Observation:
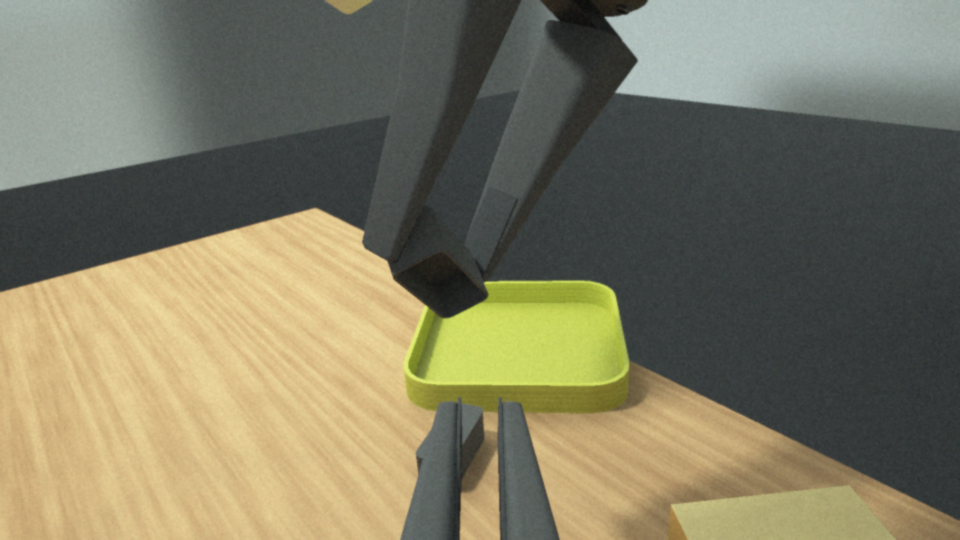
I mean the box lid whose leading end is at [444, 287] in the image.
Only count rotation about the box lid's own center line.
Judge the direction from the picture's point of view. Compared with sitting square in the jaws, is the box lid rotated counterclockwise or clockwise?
Clockwise
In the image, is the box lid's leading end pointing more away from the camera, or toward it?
Toward
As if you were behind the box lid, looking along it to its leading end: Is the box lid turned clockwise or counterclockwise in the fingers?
Counterclockwise
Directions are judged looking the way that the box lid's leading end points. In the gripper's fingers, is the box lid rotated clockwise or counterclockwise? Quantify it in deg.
17 degrees counterclockwise
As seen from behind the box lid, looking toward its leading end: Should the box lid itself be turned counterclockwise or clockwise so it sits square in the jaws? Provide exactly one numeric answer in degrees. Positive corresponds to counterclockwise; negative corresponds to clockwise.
-17
